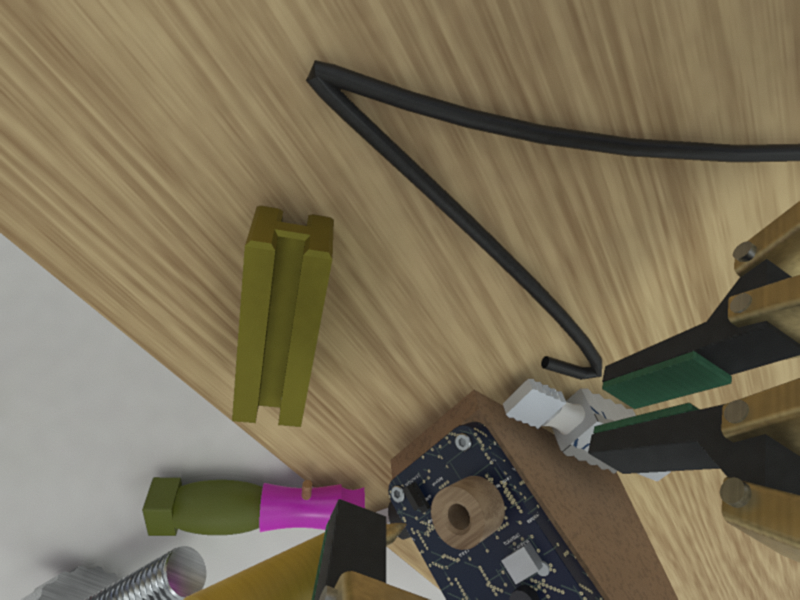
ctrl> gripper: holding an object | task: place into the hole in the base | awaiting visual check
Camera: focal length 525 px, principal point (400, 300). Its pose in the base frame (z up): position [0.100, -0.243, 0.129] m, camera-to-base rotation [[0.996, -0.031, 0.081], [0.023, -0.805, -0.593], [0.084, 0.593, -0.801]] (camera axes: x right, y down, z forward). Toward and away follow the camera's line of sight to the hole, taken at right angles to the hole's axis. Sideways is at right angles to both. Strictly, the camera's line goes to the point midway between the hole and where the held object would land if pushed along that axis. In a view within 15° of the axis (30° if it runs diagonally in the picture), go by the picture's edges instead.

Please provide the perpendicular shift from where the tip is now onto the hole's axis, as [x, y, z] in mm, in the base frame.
[0.9, -3.6, 4.1]

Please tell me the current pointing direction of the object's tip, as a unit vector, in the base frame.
[0.67, -0.47, -0.58]

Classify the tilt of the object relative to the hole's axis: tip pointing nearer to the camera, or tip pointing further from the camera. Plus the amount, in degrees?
2° nearer

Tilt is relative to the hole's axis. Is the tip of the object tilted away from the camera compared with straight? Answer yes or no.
no

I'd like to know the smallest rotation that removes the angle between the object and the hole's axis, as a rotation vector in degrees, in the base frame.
[-1, 1, -2]

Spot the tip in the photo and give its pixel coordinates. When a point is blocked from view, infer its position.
(405, 524)

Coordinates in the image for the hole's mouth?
(456, 517)

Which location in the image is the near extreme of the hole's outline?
(466, 512)

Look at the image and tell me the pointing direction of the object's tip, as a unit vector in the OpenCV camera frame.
[0.60, 0.02, 0.80]

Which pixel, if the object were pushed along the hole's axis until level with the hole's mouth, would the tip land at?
(452, 498)
